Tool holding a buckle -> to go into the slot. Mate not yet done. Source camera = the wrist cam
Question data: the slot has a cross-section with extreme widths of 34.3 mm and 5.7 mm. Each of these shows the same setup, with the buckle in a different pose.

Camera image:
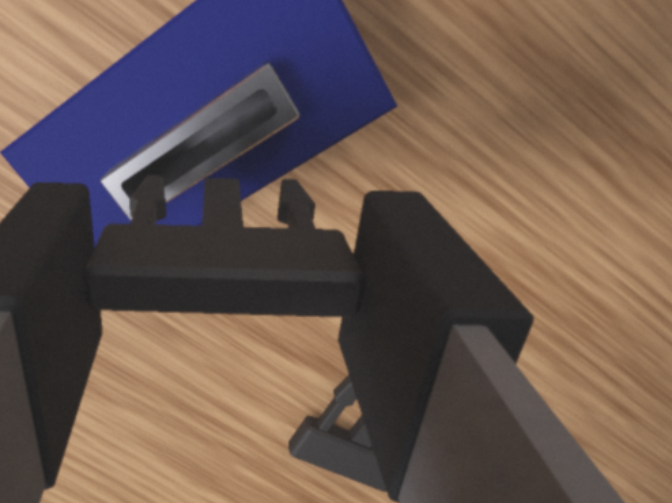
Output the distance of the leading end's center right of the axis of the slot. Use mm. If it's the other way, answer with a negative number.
6.7
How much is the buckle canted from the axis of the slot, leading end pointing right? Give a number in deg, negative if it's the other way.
-4
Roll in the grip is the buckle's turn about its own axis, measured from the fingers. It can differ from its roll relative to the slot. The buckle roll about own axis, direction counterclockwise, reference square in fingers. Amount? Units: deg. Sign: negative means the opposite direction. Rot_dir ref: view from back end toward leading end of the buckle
0
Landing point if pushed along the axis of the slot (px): (221, 185)
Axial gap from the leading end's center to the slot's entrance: 1.5 mm

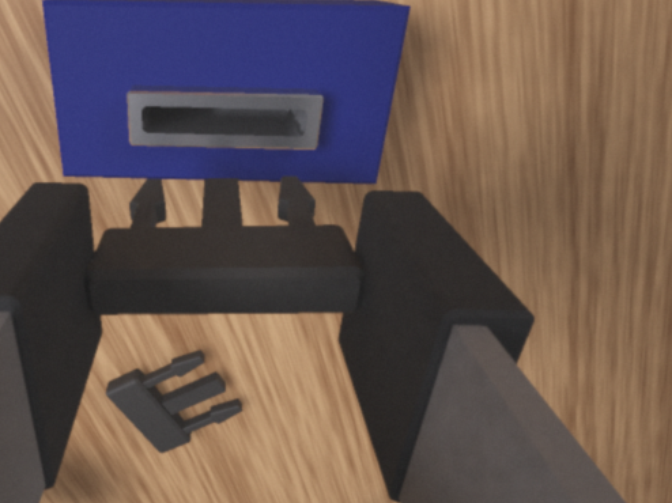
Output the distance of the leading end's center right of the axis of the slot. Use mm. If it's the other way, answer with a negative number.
-0.9
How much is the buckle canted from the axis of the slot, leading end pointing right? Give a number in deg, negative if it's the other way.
0
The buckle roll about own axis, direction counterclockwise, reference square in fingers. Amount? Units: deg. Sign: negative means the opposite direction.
3
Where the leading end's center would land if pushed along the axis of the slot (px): (220, 166)
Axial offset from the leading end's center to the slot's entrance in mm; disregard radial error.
Can't tell exactly from nearly end-on: about 5 to 17 mm. A look from the side would settle it.

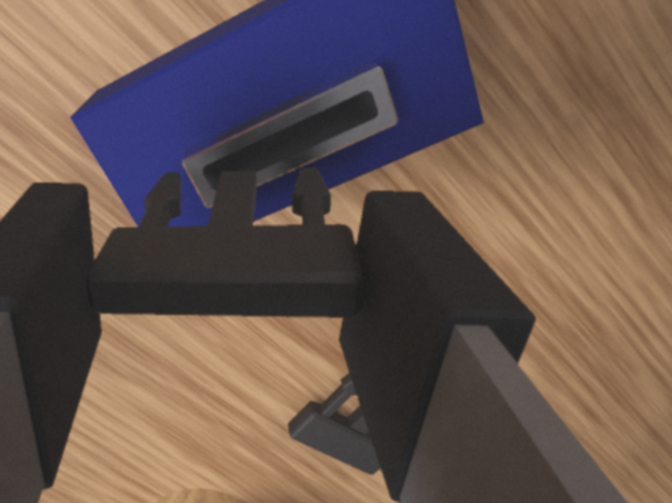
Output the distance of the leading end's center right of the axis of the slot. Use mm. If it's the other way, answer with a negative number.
-10.5
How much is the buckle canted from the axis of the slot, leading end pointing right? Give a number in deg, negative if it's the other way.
7
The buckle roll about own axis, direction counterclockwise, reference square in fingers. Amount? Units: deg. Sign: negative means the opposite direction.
6
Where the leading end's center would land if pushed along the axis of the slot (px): (239, 176)
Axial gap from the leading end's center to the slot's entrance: 1.9 mm

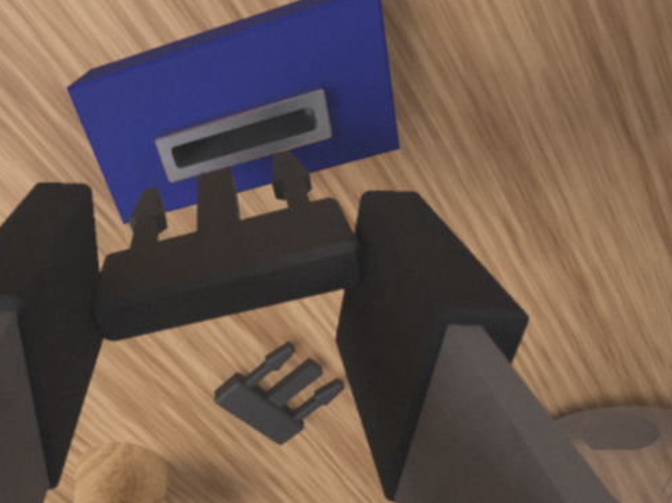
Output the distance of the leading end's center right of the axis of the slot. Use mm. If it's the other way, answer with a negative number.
-6.1
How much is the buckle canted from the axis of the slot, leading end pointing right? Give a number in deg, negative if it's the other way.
-1
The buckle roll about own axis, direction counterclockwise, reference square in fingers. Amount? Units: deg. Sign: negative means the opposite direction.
17
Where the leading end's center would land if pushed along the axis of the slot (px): (217, 144)
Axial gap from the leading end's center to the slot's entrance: 23.6 mm
